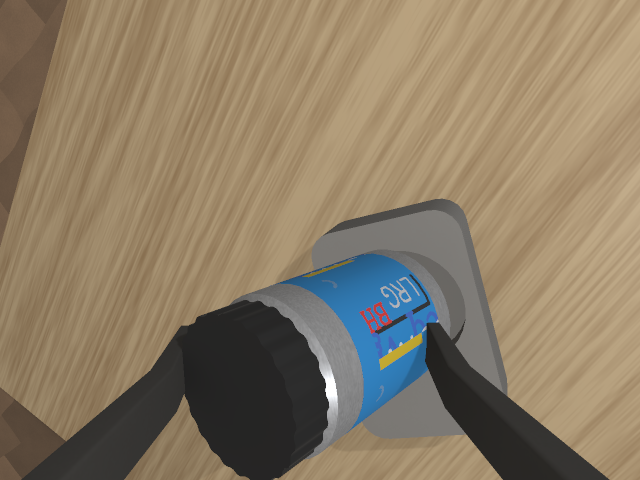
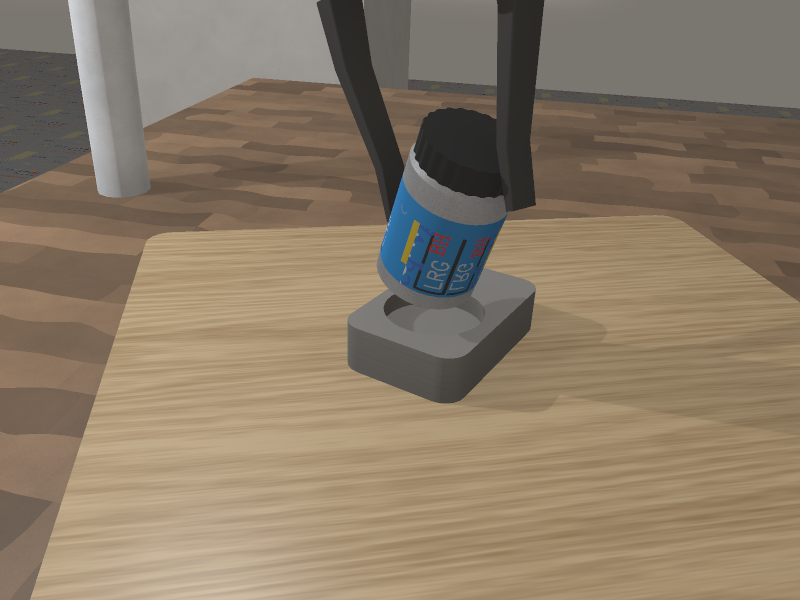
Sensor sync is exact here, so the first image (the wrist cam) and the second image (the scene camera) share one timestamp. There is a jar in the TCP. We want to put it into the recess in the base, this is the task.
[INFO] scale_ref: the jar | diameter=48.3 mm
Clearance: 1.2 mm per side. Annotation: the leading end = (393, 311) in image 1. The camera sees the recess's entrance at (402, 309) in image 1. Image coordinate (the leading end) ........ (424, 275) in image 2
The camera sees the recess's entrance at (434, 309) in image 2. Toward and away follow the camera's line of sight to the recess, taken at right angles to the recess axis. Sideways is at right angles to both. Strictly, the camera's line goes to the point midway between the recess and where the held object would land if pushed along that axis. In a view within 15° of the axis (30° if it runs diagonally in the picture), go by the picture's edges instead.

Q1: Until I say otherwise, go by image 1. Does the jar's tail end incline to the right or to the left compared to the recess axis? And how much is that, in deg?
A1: 19.8° left
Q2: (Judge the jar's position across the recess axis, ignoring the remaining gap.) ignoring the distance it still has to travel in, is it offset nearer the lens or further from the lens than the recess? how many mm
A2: nearer the lens, 7.2 mm
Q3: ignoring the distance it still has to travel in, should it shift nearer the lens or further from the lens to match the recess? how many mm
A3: further from the lens, 7.2 mm
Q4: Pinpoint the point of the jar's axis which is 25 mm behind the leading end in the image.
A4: (352, 333)
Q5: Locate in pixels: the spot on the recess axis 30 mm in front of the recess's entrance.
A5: (386, 340)
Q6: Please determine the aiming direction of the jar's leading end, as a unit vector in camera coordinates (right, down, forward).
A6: [0.65, -0.18, 0.74]
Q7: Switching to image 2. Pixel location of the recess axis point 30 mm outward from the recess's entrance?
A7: (437, 254)
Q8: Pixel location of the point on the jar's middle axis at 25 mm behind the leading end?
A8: (439, 236)
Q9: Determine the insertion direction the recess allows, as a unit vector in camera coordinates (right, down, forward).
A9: [-0.03, 0.89, 0.46]
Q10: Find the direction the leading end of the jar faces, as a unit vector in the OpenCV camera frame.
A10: [-0.24, 0.69, 0.68]
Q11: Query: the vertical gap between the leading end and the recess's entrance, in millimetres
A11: 20.9
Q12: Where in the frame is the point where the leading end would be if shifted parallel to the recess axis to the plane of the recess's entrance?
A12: (422, 313)
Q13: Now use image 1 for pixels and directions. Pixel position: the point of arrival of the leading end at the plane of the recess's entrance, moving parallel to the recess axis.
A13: (403, 292)
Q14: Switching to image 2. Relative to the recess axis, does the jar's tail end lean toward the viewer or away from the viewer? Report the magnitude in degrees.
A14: 16.3° toward
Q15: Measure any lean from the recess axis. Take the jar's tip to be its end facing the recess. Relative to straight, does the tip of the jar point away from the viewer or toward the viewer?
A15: away
